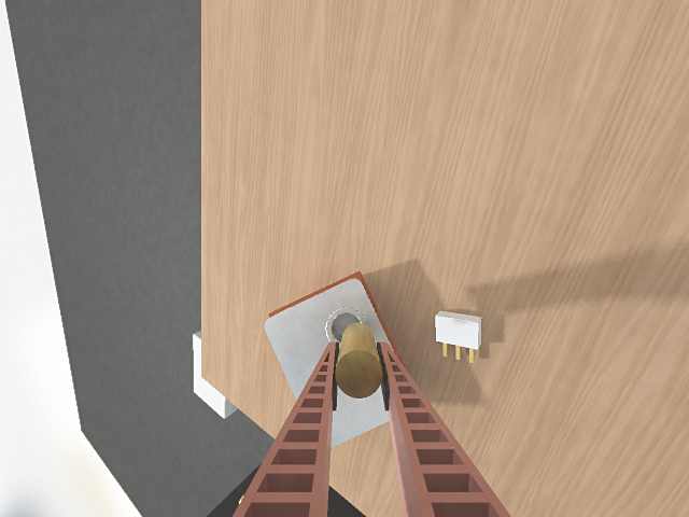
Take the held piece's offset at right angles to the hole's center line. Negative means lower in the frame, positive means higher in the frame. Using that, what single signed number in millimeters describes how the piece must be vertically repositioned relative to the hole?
+3.6 mm

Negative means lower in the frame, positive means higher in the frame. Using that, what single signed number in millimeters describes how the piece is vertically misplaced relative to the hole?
-3.6 mm

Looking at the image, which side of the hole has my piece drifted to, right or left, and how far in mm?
Right, 7.4 mm

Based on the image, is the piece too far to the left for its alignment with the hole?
No

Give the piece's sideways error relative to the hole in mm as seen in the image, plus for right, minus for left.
+7.4 mm
